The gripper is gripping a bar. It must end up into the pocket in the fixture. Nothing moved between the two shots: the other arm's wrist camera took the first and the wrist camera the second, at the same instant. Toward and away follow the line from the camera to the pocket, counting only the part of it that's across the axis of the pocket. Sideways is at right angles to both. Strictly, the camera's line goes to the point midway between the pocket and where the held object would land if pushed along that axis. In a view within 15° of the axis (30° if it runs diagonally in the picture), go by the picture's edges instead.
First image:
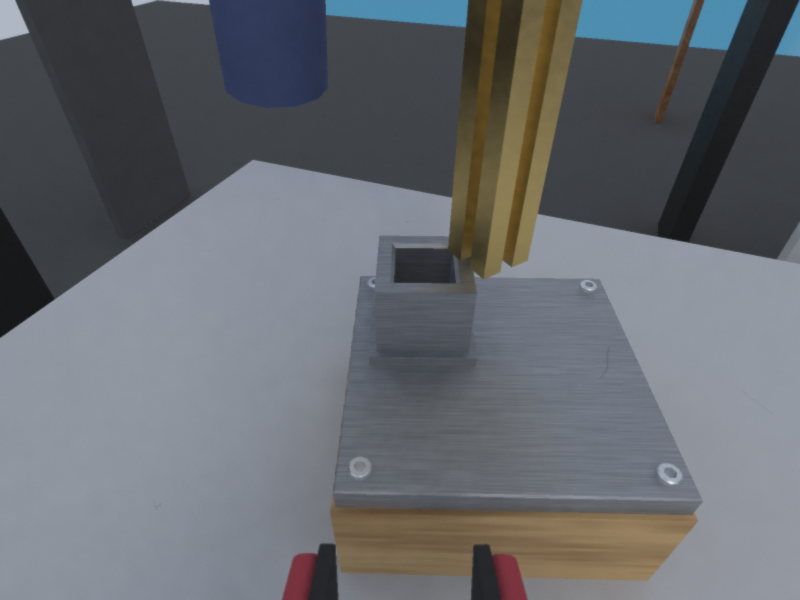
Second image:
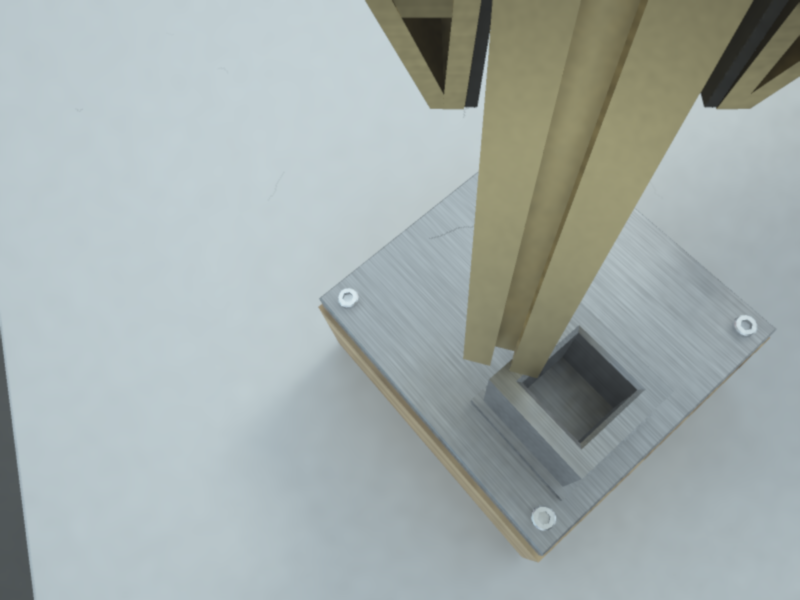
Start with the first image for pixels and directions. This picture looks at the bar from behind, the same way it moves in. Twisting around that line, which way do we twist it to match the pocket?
Clockwise.
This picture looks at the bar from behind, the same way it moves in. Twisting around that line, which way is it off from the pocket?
Counterclockwise.
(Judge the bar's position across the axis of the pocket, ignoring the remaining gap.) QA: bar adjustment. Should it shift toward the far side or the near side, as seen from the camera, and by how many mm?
Near side, 5.2 mm
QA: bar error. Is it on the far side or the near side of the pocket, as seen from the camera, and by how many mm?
Far side, 5.2 mm
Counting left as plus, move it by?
16.3 mm
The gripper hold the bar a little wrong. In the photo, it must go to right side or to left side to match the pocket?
Left side
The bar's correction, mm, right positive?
-16.3 mm
